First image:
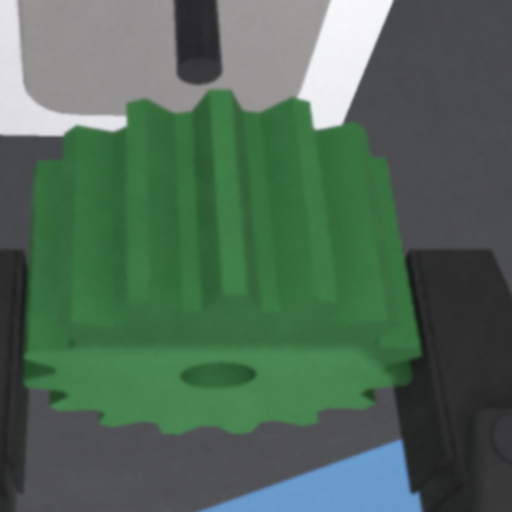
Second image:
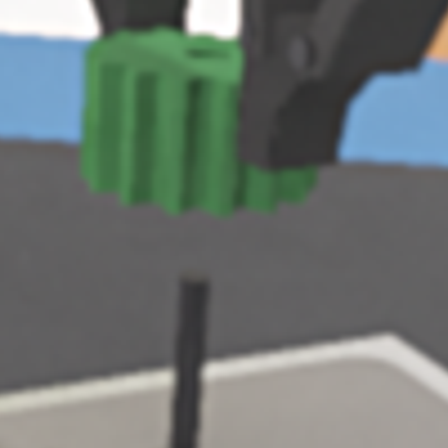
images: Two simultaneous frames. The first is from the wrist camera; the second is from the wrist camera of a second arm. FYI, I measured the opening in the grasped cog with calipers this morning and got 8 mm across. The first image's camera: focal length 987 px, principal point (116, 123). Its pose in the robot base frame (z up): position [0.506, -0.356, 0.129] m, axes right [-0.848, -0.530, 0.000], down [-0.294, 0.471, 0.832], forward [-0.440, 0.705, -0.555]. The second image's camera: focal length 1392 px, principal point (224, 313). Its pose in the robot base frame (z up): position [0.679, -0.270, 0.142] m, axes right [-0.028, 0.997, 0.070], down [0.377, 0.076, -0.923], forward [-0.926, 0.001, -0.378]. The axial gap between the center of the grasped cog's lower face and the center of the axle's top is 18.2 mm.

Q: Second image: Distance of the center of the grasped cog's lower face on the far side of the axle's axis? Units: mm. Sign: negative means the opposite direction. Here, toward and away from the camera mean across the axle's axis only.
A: 0
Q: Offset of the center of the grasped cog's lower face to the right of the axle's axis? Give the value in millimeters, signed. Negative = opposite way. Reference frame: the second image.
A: -1
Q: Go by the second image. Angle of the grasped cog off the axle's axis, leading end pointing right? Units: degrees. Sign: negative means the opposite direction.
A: 0
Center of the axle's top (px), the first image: (199, 71)
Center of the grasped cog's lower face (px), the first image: (207, 192)
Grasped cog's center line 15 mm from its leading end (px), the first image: (214, 312)
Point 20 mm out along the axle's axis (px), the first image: (207, 208)
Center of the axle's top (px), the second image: (195, 275)
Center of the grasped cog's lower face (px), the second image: (198, 178)
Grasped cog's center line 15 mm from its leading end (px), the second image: (203, 95)
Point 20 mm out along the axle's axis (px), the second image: (202, 169)
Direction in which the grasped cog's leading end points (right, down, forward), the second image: [-0.07, 0.92, 0.38]
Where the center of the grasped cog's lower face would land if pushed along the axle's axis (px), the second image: (192, 275)
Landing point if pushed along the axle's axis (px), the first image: (199, 68)
